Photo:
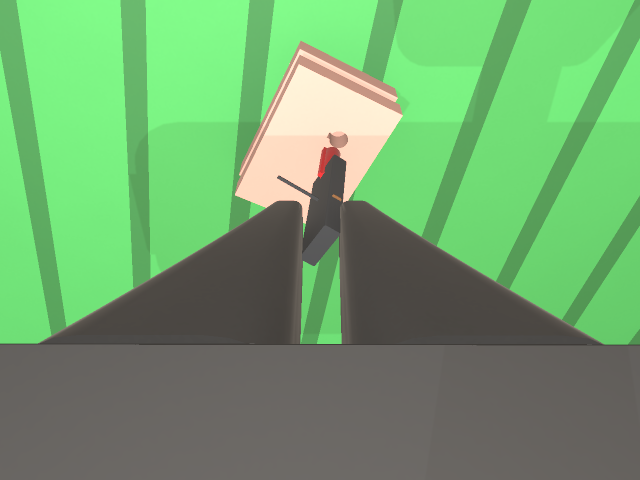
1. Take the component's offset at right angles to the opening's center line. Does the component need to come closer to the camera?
Yes.
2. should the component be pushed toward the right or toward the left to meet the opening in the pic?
toward the right
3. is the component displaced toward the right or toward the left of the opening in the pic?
toward the left
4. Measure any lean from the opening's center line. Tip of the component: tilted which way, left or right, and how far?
4.8° to the right
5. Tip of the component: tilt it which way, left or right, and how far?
4.8° to the left
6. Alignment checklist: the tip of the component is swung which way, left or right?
right
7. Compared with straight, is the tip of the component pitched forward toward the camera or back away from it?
The tip is pitched back away from the camera.
